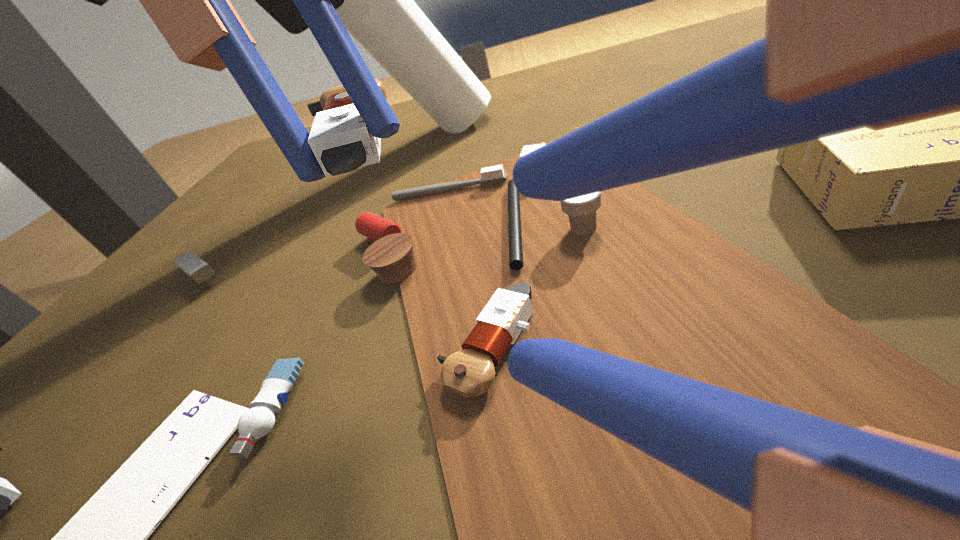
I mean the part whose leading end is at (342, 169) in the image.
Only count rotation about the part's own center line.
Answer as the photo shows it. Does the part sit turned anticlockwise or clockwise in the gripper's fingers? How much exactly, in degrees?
clockwise, 17 deg

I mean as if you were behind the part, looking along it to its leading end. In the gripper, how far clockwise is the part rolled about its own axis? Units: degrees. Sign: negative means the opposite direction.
-17

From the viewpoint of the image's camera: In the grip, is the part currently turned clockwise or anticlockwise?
clockwise

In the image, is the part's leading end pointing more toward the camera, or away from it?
toward

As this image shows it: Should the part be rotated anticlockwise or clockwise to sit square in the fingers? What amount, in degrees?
anticlockwise, 17 deg
